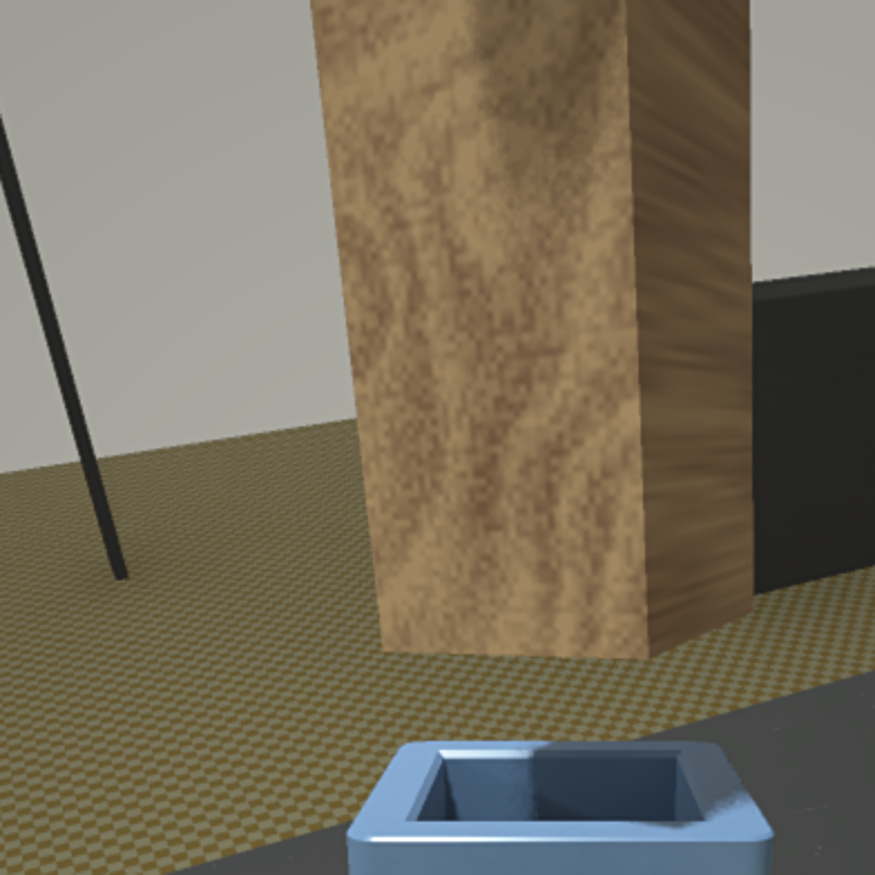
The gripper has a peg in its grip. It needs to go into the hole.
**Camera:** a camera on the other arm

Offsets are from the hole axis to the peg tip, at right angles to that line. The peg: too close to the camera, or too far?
Too close

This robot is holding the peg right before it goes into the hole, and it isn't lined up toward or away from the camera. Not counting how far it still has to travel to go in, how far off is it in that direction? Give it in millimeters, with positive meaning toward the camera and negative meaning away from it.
+3.3 mm

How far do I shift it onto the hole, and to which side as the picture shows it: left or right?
1.9 mm to the left

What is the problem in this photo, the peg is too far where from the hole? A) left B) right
B

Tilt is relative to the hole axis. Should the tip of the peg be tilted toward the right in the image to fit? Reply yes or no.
no
